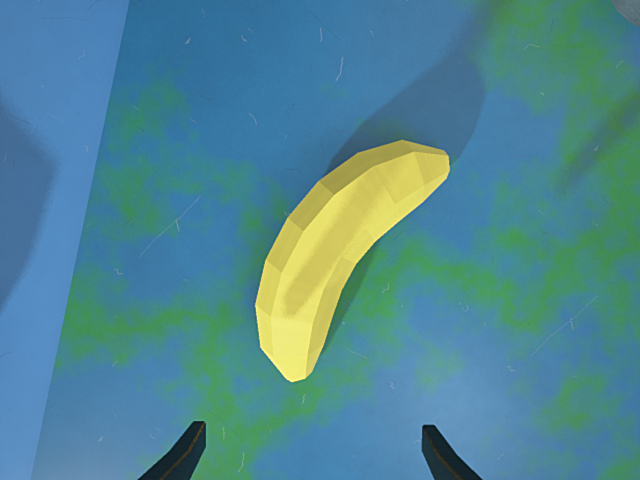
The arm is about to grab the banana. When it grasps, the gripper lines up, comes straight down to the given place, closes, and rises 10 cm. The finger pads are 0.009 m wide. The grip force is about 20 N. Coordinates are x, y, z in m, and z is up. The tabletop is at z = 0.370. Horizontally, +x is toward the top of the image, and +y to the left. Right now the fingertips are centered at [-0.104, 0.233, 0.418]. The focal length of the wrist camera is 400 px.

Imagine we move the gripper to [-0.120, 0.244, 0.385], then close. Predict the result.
The fingers miss it, and close on air.

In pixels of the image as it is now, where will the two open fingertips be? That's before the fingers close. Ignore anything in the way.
[203, 424] and [373, 426]

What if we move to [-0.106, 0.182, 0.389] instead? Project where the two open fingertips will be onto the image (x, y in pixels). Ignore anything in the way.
[358, 395] and [532, 398]

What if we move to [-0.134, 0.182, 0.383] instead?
[356, 454] and [522, 456]

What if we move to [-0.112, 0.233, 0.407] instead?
[215, 438] and [413, 441]

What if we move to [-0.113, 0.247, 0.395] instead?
[186, 422] and [368, 425]

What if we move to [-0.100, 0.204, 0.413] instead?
[298, 412] and [505, 416]
